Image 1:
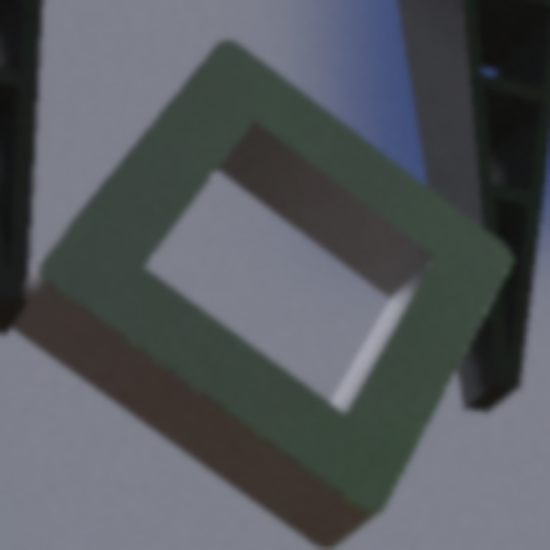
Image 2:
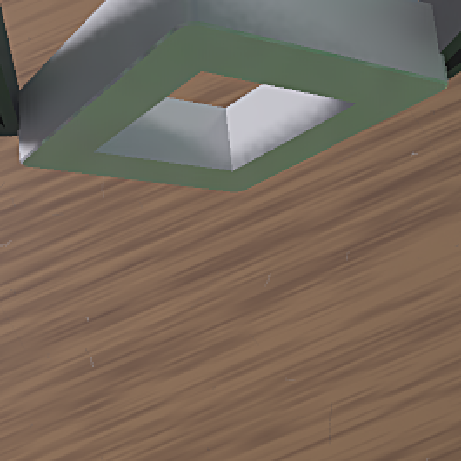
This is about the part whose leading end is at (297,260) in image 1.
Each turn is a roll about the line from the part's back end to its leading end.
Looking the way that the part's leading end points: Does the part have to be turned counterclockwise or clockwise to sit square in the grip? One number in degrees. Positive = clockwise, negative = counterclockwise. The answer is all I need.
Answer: 31
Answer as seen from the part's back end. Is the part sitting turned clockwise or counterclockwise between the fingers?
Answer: counterclockwise
